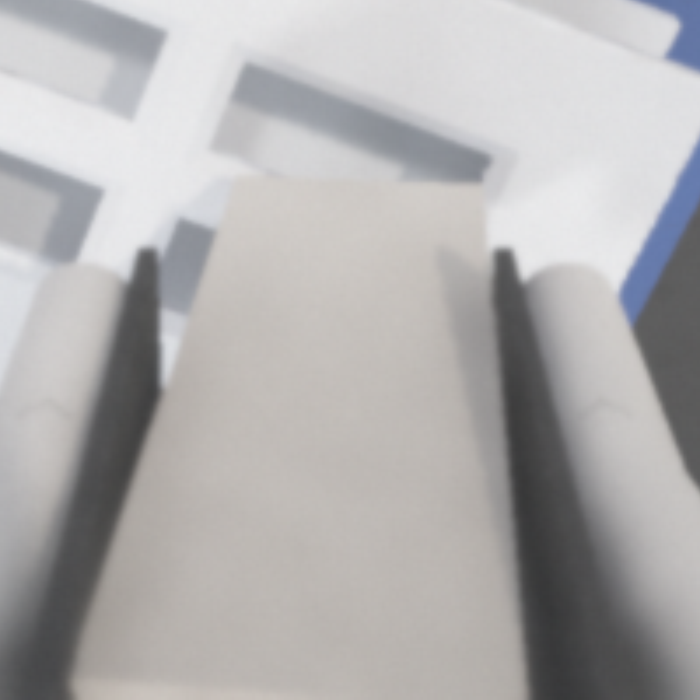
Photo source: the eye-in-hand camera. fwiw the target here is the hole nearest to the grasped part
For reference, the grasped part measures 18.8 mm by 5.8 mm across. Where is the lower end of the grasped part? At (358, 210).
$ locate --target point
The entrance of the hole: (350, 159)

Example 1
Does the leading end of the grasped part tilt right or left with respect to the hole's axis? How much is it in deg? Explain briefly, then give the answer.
Leading end at (358, 210)
30 mm back along its center line: (326, 485)
If it were straight, that would be at (361, 499)
The difference has a component of 35.0 px left
At about 18.69 px/mm, that's 35.0 / 18.69 = 1.9 mm
Its tail end leans asin(1.9 / 30) = 4° that way, so its leading end points right
=> right, 4°

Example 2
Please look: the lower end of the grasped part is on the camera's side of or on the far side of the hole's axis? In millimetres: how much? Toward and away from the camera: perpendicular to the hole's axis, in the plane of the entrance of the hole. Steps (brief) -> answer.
Leading end at (358, 210), hole at (350, 159)
Gap along the axis ≈ 3.8 mm
Pushed straight in, it lands at (358, 185)
Its miss has a component of 26.7 px away from the camera
Scale that way ≈ 11.39 px/mm
Offset = 26.7 / 11.39 = 2.3 mm
=> far side, 2.3 mm

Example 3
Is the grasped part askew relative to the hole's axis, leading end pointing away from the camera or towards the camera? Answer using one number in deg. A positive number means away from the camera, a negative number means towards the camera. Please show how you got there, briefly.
Leading end at (358, 210)
30 mm back along its center line: (326, 485)
If it were straight, that would be at (361, 499)
The difference has a component of 12.6 px towards the camera
At about 15.84 px/mm, that's 12.6 / 15.84 = 0.8 mm
Its tail end leans asin(0.8 / 30) = 2° that way, so its leading end points away from the camera
=> 2

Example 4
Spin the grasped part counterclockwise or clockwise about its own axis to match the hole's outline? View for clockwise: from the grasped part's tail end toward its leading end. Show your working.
Across its leading end, its midline runs from (245, 205) to (473, 215)
Matched to the hole, that would run from (253, 166) to (464, 254)
So it's rolled about 22° counterclockwise
=> clockwise

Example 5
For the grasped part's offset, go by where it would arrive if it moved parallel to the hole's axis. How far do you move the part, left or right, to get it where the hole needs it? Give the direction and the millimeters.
0.6 mm left

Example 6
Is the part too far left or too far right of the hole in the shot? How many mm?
Right, 0.6 mm

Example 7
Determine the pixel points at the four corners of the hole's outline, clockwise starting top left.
(243, 65), (496, 162), (453, 250), (205, 156)

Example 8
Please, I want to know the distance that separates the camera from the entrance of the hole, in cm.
10.1 cm

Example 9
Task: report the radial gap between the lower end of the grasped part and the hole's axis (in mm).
2.4 mm
